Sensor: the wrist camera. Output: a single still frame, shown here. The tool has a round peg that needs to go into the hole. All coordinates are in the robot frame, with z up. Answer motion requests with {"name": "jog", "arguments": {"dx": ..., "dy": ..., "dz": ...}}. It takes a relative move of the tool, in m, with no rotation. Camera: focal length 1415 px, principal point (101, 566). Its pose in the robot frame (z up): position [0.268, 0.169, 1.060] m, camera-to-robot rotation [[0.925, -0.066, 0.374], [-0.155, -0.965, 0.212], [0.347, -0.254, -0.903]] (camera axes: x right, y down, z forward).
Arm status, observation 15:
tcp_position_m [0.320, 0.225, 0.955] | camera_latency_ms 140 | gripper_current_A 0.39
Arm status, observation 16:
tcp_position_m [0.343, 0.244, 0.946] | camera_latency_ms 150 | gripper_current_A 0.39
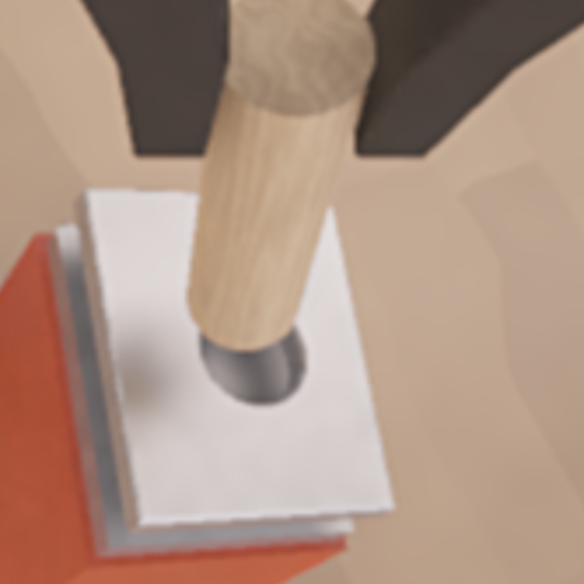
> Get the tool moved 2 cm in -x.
{"name": "jog", "arguments": {"dx": -0.020, "dy": 0.000, "dz": 0.000}}
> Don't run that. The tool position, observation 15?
[0.320, 0.225, 0.955]
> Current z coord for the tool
0.946 m
